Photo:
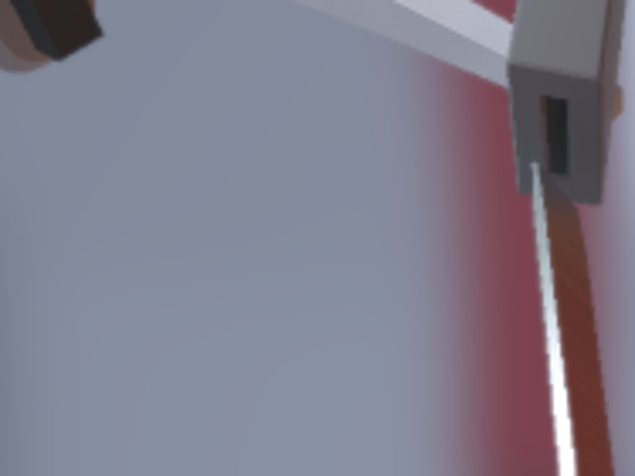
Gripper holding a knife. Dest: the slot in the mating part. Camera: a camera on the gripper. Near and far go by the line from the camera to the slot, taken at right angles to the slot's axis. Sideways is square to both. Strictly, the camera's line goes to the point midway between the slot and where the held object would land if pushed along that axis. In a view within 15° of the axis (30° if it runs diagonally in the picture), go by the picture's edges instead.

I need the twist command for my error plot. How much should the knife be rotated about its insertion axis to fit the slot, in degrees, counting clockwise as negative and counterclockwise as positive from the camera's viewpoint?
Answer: -28.4°

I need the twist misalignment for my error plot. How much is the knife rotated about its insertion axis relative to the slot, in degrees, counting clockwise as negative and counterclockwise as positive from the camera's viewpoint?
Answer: 28.4°

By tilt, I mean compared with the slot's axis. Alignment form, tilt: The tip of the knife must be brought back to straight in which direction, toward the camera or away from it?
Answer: The tip must be brought back 5.8° away from the camera.

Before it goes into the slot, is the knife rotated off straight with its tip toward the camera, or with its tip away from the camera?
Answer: It's rotated with its tip toward the camera.

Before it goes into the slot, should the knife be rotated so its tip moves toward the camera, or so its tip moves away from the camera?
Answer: It should be rotated so its tip moves away from the camera.

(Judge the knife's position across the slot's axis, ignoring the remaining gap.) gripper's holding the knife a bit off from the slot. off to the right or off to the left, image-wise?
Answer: to the right

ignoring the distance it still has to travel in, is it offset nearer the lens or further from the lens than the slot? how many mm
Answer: further from the lens, 4 mm

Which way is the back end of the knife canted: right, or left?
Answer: It's canted right.

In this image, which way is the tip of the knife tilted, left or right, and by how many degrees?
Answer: Left, 11.8 degrees

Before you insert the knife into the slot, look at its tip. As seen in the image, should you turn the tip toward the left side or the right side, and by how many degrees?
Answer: The right side, 11.8 degrees
